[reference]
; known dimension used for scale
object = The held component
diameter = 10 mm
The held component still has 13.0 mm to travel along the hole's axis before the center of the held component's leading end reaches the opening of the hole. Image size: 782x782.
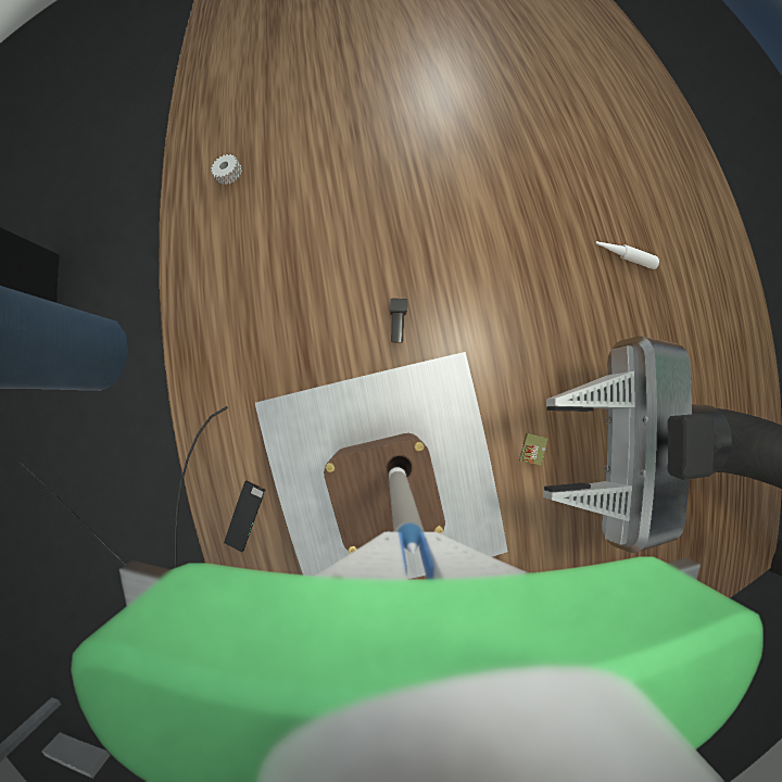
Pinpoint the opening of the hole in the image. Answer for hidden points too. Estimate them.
(399, 468)

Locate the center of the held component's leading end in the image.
(397, 475)

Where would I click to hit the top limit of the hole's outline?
(399, 456)

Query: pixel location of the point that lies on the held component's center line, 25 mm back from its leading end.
(399, 484)

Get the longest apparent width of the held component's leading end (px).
14

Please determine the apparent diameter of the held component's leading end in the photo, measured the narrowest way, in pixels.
13

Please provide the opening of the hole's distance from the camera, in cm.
24.0 cm

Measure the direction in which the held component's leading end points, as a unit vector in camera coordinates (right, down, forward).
[-0.02, 0.02, 1.00]

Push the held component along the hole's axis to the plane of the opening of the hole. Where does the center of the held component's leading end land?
(396, 471)

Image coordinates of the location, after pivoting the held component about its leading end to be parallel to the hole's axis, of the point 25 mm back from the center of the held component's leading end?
(399, 484)

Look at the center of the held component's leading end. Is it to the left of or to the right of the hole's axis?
left

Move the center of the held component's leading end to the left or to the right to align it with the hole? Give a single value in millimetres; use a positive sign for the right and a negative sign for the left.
2.1

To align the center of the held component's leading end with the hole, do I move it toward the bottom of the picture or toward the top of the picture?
up

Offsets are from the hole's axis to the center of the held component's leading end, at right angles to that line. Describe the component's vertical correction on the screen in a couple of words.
Move it up

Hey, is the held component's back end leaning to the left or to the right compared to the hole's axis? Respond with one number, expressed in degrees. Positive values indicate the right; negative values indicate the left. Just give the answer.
0.0
